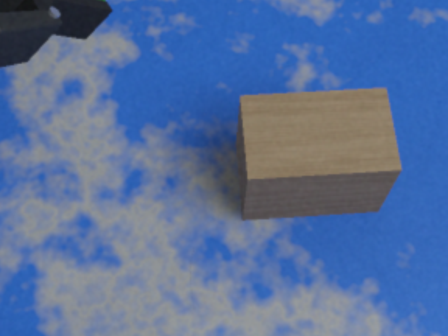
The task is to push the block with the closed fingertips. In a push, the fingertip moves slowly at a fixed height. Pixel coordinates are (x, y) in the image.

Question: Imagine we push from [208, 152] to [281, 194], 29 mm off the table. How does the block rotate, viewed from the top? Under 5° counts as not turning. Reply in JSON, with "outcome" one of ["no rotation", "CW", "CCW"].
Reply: {"outcome": "CCW"}
